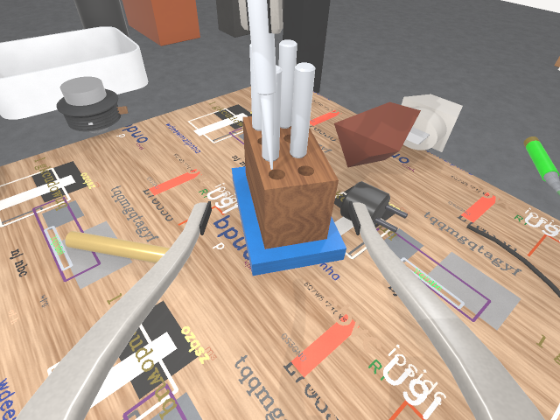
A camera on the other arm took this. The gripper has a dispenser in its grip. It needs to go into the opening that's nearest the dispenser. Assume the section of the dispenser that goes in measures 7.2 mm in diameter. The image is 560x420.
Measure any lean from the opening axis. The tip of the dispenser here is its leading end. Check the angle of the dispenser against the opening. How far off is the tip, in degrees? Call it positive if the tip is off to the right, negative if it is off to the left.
+4.2°
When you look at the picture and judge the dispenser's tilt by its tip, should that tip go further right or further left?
The tip should go further left.
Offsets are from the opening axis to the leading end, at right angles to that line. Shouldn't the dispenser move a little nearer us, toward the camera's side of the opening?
Yes
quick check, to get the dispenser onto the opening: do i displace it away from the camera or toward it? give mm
toward the camera, 2.1 mm
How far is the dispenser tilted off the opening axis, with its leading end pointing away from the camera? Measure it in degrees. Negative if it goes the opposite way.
-3.9
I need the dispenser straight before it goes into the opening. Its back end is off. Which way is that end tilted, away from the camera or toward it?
Away from the camera.
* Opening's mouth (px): (276, 174)
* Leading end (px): (271, 168)
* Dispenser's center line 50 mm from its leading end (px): (266, 87)
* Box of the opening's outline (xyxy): [268, 169, 285, 179]
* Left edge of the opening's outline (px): (268, 174)
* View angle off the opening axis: 51.4 degrees
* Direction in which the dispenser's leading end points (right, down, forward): [0.04, 0.76, 0.65]
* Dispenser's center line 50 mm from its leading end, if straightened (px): (273, 90)
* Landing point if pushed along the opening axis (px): (271, 172)
